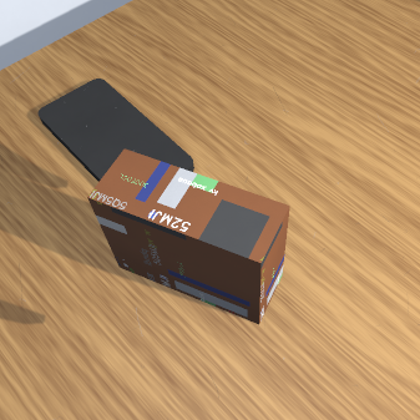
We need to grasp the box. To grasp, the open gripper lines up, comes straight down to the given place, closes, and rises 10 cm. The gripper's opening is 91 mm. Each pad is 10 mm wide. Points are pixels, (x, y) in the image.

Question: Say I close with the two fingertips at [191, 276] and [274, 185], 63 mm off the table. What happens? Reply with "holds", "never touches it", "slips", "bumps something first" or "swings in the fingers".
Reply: holds
